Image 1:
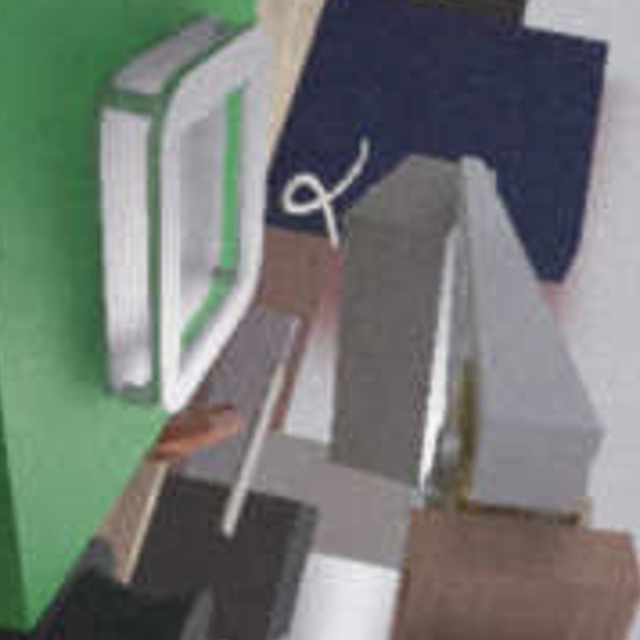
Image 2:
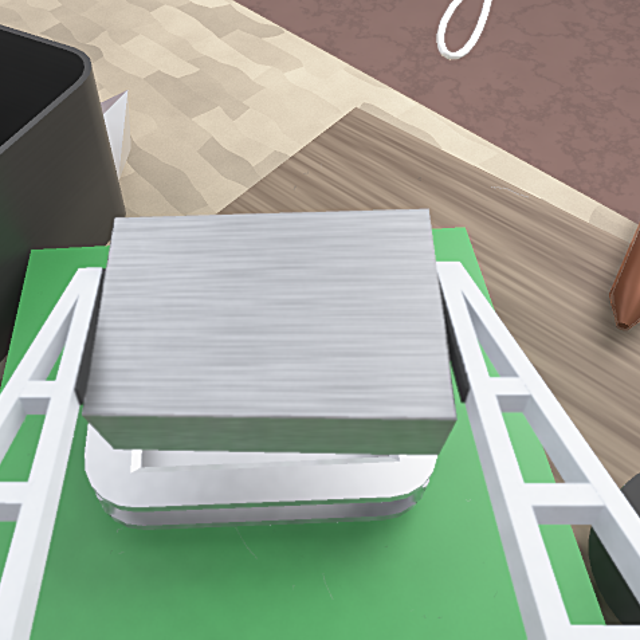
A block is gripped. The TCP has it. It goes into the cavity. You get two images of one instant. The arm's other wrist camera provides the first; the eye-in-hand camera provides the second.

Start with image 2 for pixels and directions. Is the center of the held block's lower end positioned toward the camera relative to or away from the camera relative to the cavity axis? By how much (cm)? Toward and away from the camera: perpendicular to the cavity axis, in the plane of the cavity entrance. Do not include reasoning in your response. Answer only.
Toward, 1.70 cm

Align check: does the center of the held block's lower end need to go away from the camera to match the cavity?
Yes

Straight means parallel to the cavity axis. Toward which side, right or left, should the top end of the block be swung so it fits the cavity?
right

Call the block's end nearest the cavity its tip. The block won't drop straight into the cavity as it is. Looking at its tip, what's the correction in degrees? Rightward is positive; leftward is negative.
-4°

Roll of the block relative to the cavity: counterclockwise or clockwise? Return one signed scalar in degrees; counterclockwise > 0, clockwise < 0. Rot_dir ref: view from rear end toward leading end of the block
-5

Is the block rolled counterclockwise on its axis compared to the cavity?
No

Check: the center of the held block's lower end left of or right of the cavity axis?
Right

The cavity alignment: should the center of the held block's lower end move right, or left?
Left

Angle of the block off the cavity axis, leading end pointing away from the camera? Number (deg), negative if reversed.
9

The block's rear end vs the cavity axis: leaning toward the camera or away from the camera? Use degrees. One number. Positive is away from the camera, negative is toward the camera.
-9

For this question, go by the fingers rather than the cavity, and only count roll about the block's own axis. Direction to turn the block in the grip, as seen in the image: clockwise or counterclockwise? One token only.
counterclockwise
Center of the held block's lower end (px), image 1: x=371, y=301
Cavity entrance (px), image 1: x=218, y=220
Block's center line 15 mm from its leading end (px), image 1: x=433, y=316
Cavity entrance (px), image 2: x=259, y=384
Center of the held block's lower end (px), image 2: x=272, y=353
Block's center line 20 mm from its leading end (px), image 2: x=265, y=308
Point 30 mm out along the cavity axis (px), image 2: x=257, y=319
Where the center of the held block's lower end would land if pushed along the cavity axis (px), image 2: x=272, y=446
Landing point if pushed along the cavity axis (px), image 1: x=189, y=264

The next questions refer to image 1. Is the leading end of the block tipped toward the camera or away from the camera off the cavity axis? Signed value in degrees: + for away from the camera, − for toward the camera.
10

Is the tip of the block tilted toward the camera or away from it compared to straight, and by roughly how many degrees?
Away from the camera, 10°
